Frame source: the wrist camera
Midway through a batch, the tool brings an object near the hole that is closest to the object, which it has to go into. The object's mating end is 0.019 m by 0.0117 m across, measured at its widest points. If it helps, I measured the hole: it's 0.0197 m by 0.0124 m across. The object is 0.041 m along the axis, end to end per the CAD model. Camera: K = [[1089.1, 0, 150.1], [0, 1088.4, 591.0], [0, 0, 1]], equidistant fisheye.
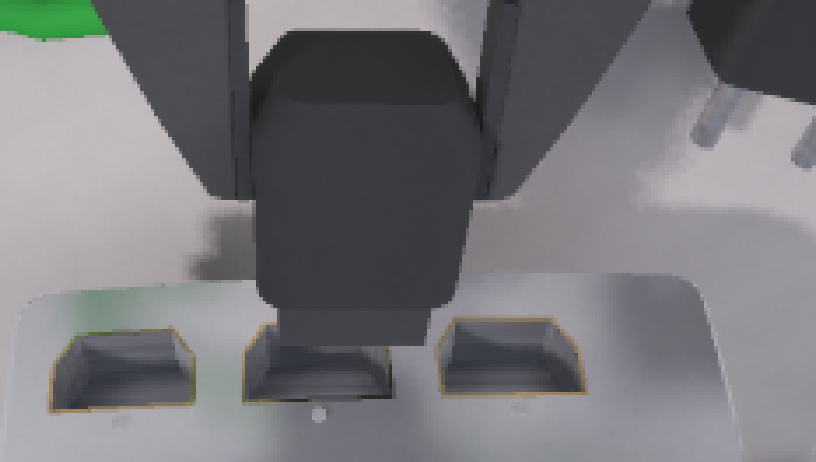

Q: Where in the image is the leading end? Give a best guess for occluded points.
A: x=348, y=312
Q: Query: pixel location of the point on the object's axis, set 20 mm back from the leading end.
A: x=357, y=205
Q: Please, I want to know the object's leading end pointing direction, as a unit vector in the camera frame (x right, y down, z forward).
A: [0.09, 0.42, 0.90]
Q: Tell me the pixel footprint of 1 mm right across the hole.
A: 7.2
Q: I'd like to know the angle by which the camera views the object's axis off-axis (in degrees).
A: 40
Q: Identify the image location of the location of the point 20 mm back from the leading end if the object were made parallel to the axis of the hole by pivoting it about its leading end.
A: x=349, y=211
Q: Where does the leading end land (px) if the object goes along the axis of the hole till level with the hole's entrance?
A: x=348, y=353
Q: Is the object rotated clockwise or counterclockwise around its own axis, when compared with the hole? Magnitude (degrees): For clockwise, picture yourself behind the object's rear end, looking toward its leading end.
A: 0°
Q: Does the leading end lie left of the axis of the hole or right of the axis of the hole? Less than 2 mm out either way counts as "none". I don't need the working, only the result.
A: Right
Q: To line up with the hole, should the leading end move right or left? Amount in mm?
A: 4.5 mm left
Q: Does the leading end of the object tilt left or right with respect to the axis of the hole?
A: Left
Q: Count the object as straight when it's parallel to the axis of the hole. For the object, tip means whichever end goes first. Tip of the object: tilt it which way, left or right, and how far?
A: 3° to the right
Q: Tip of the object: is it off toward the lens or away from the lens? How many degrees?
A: Toward the lens, 3°
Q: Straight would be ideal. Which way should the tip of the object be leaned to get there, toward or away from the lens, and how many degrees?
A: Away from the lens, 3°
